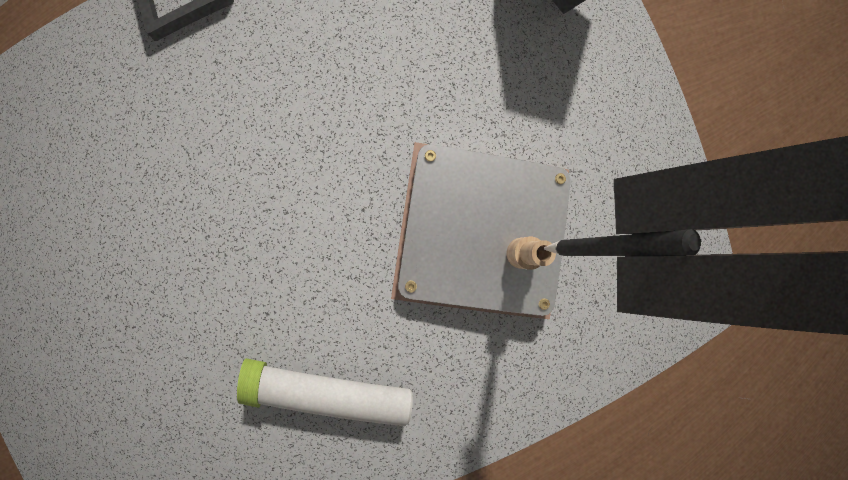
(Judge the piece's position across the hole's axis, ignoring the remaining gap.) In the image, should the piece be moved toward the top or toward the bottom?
Bottom
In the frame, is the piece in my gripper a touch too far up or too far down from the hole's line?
up
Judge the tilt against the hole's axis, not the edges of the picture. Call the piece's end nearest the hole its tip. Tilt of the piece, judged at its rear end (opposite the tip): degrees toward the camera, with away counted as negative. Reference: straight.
-3°
